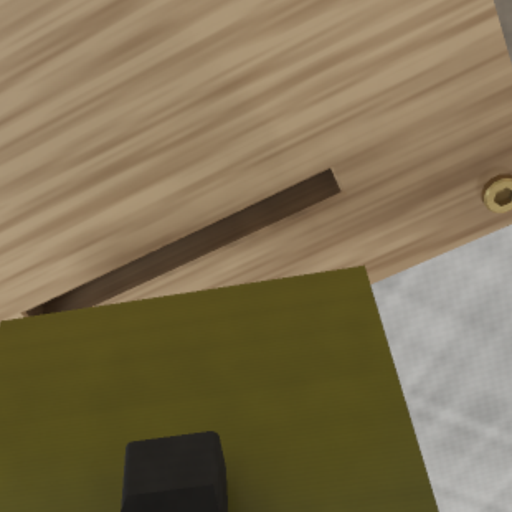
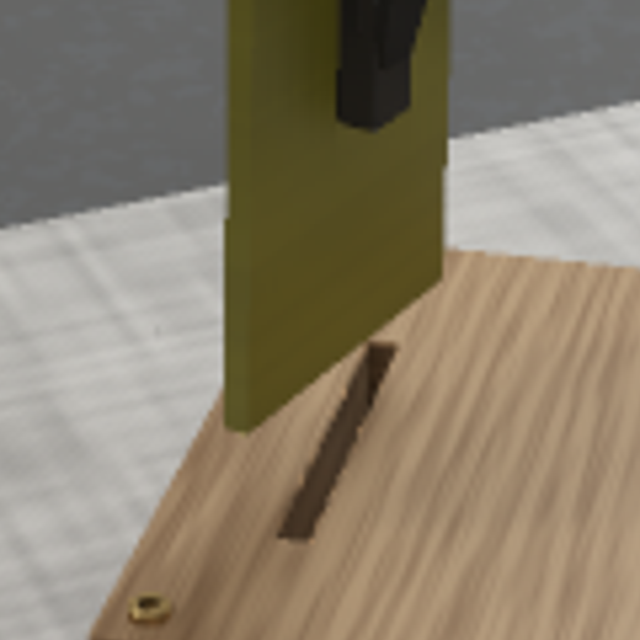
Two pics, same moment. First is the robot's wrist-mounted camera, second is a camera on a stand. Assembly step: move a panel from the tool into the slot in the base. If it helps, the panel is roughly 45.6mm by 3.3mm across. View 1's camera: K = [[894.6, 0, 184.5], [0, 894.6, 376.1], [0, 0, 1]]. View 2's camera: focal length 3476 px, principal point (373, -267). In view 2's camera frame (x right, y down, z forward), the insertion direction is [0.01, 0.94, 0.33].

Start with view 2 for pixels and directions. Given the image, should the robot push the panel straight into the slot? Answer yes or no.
No. Roll the panel 17° counterclockwise, as seen from its rear end. Then push it straight in.
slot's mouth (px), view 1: (176, 256)
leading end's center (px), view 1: (180, 303)
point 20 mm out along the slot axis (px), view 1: (181, 344)
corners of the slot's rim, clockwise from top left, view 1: (24, 313), (331, 169), (342, 193), (39, 332)
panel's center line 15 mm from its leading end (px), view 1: (180, 378)
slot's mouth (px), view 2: (339, 435)
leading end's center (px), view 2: (338, 351)
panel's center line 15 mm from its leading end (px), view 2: (340, 238)
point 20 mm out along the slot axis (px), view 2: (337, 288)
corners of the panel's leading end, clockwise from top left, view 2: (223, 428), (420, 274), (443, 280), (248, 436)
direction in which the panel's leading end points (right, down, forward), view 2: [-0.02, 0.95, 0.31]
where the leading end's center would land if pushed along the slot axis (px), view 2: (339, 436)
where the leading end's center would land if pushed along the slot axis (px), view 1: (178, 255)
